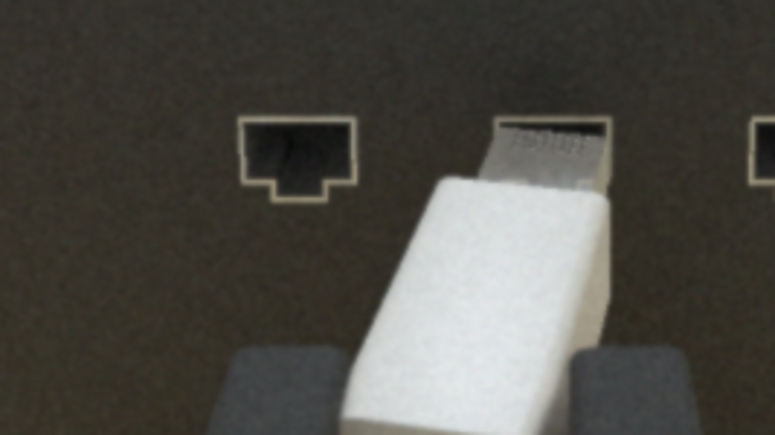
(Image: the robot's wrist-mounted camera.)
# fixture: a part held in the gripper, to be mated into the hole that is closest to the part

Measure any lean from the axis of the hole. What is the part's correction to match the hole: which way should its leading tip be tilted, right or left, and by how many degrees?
Left, 13 degrees
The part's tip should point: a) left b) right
a
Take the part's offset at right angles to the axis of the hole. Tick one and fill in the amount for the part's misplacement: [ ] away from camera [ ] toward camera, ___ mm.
Toward camera, 3 mm
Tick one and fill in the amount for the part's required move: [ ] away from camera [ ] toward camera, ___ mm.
Away from camera, 3 mm
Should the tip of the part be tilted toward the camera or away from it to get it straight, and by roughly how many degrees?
Away from the camera, 9°
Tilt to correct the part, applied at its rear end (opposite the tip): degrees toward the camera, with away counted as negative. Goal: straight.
9°
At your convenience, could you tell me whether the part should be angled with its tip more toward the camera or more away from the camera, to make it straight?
Away
